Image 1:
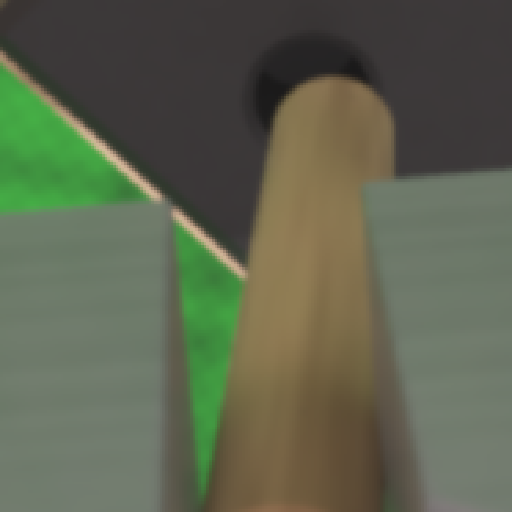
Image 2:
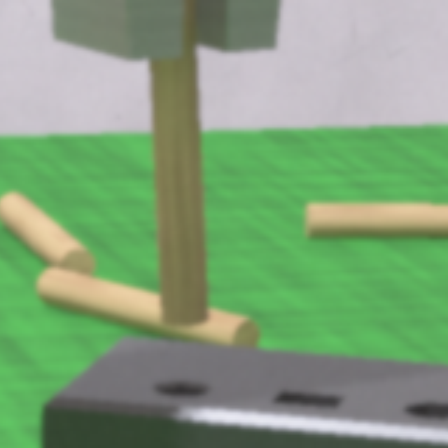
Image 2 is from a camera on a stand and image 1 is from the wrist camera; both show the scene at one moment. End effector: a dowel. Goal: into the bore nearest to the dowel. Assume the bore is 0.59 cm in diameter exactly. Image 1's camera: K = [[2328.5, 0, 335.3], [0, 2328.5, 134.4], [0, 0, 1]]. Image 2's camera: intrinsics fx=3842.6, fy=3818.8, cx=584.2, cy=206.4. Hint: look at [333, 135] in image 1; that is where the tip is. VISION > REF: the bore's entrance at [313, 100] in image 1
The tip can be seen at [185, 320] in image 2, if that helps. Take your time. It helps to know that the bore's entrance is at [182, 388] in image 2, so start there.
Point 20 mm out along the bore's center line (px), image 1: [335, 237]
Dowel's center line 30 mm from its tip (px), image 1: [304, 408]
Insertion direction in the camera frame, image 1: [-0.06, -0.30, 0.95]
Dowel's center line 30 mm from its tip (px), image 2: [173, 73]
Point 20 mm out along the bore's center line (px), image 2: [187, 224]
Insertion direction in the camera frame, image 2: [-0.05, 0.98, 0.20]
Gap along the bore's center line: 8.2 mm
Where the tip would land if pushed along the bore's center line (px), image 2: [183, 386]
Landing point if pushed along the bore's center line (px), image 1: [324, 85]
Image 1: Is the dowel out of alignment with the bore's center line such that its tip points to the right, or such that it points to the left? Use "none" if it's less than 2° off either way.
Right
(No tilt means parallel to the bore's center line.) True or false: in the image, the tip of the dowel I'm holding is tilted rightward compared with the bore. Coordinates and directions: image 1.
True
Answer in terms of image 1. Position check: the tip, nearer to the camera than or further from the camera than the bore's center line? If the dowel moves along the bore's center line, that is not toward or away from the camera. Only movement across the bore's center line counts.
Nearer
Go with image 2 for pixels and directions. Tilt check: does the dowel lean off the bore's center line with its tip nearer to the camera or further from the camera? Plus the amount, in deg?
Further, 3°
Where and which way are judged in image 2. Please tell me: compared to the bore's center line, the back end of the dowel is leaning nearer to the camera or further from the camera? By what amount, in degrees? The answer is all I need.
Nearer, 3°
